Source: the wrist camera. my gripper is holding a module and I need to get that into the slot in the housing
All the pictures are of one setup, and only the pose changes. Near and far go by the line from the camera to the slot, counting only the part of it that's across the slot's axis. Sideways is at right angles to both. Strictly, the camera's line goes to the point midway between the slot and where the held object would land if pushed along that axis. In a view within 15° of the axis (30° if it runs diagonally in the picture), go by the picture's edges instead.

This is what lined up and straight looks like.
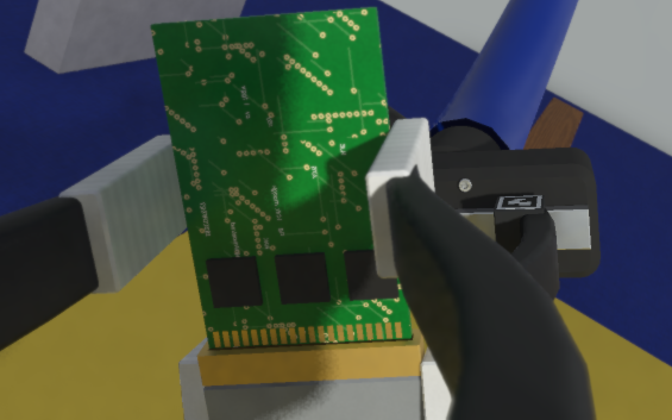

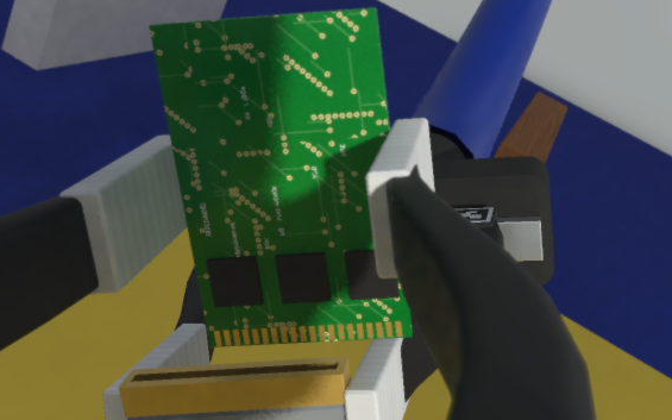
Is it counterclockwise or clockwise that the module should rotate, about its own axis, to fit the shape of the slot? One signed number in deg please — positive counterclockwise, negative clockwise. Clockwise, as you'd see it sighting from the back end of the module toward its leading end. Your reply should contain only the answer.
1
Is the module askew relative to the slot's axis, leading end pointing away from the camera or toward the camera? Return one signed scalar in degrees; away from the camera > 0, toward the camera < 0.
0
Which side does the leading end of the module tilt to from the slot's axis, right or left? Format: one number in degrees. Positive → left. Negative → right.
0
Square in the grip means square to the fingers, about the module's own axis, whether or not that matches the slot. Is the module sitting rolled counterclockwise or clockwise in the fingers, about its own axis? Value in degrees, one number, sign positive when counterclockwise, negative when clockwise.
0
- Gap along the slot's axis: 4.4 mm

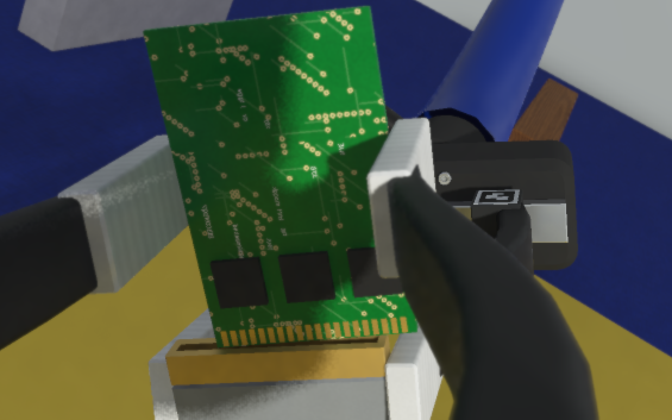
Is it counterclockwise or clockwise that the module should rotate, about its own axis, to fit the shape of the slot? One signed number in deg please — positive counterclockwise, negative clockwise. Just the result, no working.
0
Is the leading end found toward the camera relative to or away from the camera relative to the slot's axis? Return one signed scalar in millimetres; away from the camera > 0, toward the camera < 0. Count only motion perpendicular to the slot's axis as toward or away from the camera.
-3.6
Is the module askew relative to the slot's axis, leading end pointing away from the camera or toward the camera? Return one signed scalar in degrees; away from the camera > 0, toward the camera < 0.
-1
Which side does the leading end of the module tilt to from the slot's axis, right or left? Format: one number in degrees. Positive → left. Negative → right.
-2
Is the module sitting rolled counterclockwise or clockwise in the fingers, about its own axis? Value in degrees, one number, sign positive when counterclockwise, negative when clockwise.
0
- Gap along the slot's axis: 1.0 mm

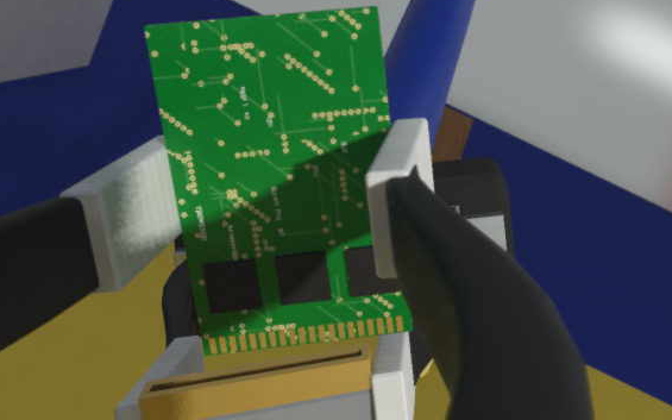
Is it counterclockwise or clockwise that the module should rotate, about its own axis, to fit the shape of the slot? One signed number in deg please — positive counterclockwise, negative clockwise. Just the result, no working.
5
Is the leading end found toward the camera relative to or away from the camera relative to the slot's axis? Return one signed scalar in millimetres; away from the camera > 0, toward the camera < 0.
-4.5
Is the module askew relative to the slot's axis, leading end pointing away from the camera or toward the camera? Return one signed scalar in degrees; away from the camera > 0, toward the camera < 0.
0
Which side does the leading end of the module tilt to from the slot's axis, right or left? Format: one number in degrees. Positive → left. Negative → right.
0
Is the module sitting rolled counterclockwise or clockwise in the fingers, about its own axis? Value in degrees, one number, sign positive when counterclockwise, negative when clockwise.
6
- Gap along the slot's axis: 5.9 mm

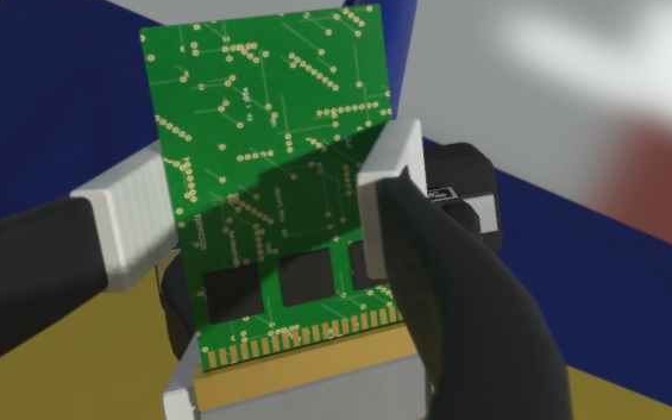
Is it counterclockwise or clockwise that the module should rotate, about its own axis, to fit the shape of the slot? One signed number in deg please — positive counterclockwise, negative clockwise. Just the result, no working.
0
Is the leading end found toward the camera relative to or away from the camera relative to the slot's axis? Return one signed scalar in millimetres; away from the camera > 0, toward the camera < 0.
-0.1
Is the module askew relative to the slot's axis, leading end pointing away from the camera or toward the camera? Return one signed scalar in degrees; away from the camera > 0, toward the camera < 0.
0
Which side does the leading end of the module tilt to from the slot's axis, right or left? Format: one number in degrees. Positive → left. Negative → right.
0
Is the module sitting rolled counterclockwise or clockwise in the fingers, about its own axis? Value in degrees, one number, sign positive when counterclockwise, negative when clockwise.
19
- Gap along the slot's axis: 0.2 mm

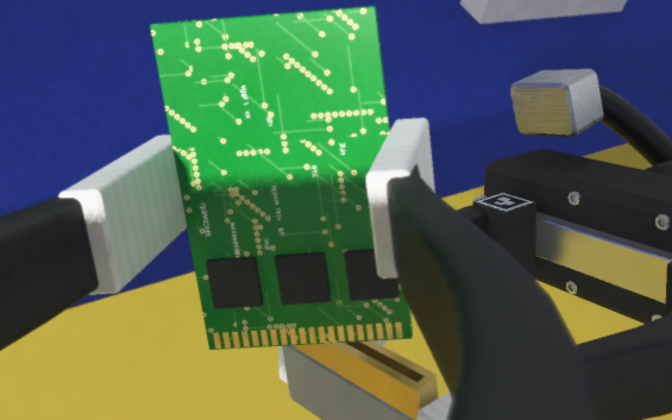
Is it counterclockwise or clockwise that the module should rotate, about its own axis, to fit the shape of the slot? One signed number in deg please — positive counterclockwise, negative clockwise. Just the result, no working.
-37
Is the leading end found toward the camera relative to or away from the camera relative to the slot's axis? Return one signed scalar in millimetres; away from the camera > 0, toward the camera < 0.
-1.6
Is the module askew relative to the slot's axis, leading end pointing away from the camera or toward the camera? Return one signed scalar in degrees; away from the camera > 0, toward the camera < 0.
-1
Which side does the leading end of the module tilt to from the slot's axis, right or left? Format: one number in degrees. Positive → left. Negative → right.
0
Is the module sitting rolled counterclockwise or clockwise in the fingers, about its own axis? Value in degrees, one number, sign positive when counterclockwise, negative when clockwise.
0
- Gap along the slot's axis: 2.8 mm

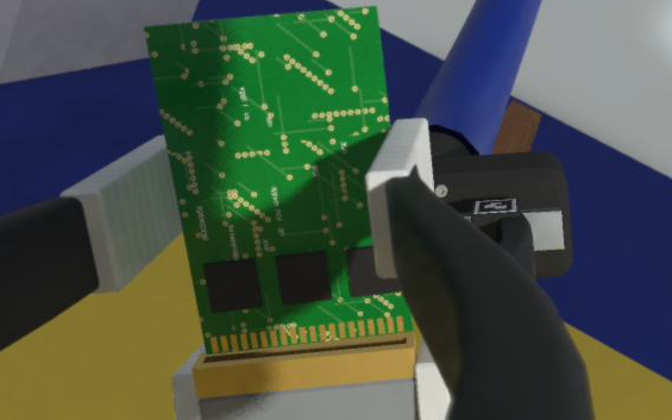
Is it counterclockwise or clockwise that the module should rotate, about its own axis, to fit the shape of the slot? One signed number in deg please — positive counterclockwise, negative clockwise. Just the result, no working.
-1
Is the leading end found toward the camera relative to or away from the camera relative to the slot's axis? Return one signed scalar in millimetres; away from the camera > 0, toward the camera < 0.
-2.7
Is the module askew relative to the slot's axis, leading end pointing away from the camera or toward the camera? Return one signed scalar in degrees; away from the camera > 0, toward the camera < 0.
0
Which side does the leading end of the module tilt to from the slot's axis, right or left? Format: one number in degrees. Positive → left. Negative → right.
0
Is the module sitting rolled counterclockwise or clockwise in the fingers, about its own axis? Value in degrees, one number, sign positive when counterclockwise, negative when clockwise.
6
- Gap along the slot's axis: 3.5 mm

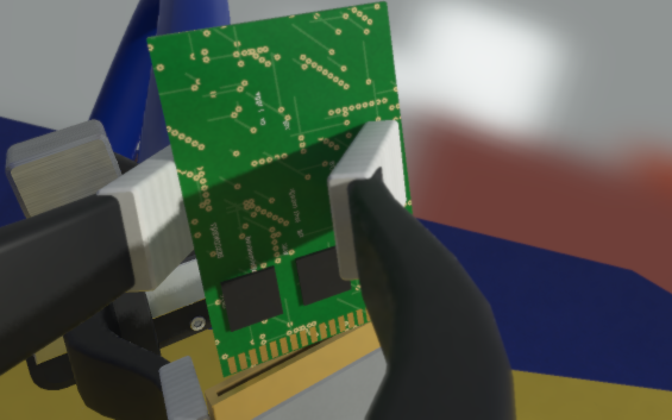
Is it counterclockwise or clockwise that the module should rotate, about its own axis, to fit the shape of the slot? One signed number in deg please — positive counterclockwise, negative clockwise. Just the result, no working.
12
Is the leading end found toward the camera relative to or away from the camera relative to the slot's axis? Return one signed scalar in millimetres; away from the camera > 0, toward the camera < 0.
-1.1
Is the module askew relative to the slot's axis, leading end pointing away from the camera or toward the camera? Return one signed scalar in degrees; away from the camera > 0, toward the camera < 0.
2
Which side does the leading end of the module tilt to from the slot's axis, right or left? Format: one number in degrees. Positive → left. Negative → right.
0
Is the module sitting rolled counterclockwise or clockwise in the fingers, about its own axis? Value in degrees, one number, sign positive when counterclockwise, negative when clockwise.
28
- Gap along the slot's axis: 1.1 mm
